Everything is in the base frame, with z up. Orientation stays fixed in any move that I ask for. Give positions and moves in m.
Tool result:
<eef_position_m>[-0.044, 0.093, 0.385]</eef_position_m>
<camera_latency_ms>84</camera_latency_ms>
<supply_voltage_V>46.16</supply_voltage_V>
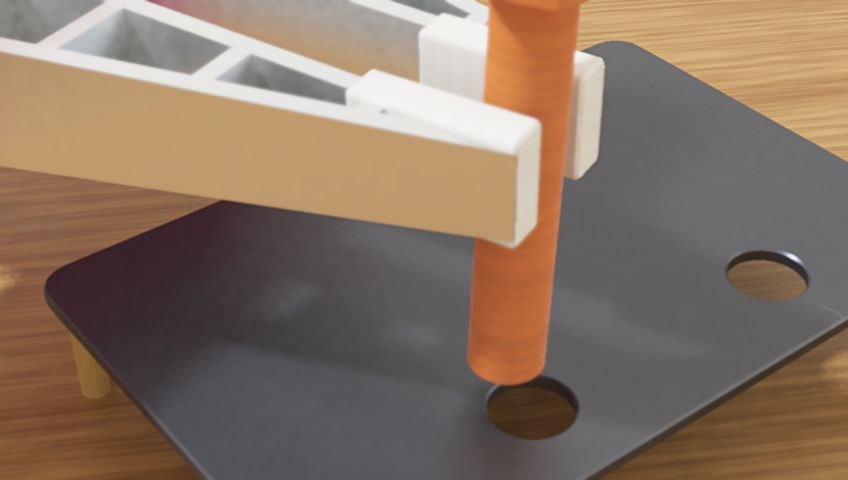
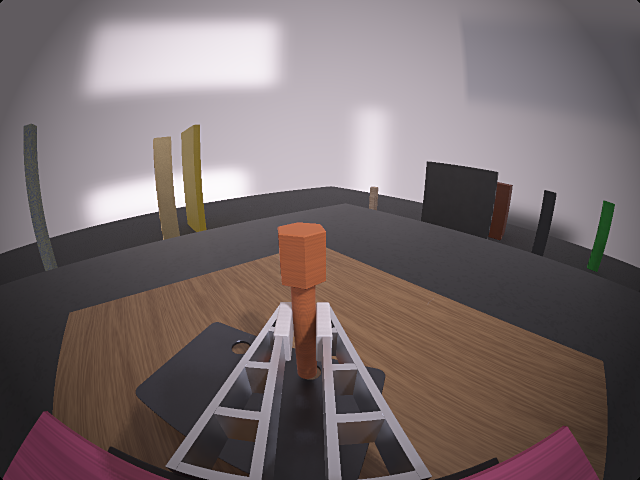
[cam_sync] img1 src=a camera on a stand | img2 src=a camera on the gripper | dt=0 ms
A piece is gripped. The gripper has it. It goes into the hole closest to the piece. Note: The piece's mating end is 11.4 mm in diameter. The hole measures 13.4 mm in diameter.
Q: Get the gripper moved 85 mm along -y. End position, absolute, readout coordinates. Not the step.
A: [-0.044, 0.008, 0.385]
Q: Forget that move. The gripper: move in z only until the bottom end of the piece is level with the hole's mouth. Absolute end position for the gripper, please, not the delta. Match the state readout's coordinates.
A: [-0.044, 0.093, 0.380]
